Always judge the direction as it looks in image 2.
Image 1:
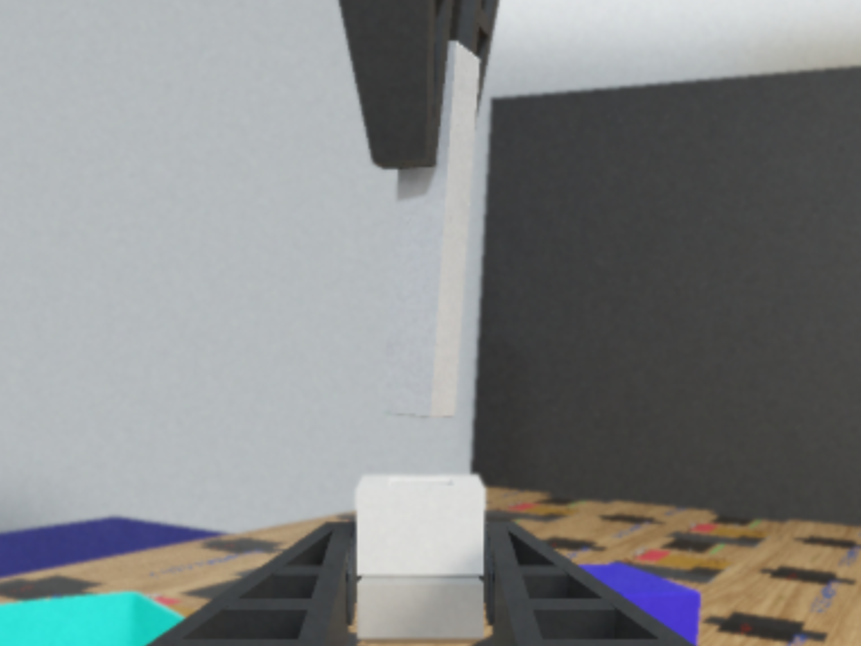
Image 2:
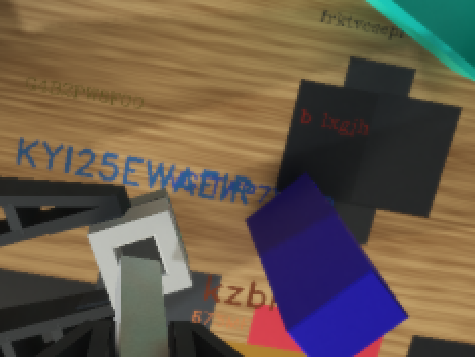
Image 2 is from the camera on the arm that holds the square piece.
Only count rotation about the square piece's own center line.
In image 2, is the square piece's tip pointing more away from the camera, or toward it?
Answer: away
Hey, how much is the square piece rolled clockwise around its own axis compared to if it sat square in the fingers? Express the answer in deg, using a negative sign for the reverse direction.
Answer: 8.9
